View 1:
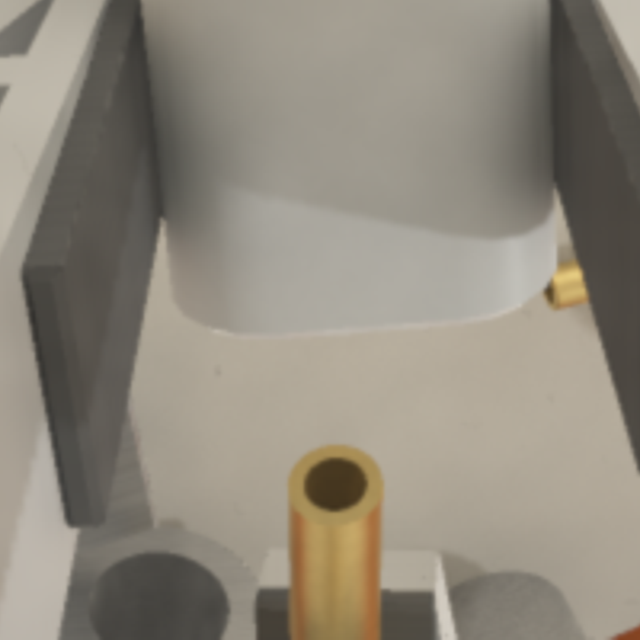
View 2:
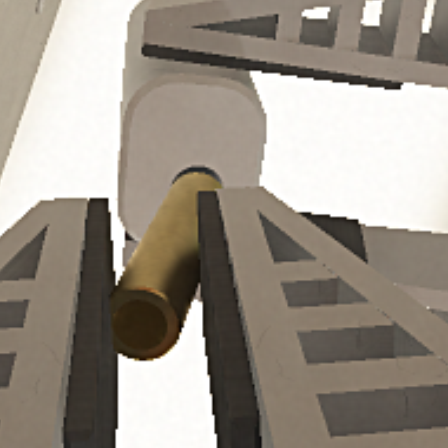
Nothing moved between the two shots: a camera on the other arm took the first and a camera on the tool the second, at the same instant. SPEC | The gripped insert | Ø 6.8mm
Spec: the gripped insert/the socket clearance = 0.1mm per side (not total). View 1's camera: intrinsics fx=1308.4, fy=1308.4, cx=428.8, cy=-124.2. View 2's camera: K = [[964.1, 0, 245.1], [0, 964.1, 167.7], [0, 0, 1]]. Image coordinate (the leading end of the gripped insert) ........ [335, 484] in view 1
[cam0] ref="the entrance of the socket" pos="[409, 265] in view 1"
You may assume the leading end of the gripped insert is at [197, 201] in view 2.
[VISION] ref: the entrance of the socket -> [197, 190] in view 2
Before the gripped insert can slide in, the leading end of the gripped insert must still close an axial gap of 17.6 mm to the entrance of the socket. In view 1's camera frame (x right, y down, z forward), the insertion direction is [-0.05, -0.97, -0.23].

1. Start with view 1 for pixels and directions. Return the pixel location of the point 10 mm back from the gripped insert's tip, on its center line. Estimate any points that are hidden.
[335, 579]
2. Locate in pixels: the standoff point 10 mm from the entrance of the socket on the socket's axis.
[417, 397]
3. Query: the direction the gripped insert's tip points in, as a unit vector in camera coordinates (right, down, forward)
[0.03, -0.90, -0.43]
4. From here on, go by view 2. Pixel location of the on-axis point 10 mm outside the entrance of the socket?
[202, 222]
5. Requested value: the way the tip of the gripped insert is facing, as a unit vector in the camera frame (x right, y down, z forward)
[0.10, -0.29, 0.95]
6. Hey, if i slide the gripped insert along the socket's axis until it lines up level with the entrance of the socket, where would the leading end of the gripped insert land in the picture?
[189, 147]
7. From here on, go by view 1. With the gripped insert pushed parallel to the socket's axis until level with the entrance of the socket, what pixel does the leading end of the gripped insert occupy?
[319, 259]
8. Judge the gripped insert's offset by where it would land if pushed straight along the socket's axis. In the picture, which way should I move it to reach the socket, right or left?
right
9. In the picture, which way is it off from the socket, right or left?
left
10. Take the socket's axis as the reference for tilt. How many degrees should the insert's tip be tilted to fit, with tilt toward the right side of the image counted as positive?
-3°
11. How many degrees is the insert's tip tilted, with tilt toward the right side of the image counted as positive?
3°
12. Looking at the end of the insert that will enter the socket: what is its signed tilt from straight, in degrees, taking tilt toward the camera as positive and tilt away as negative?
12°
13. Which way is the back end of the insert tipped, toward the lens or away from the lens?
Away from the lens
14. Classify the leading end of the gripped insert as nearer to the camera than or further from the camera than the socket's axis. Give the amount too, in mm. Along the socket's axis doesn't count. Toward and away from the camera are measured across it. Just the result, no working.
further, 1.8 mm
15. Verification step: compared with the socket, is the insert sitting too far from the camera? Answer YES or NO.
YES
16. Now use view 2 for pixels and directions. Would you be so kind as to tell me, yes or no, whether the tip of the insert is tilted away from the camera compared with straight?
Yes
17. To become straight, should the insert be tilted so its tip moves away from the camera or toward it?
It should be tilted so its tip moves toward the camera.
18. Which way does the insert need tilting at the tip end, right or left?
Left
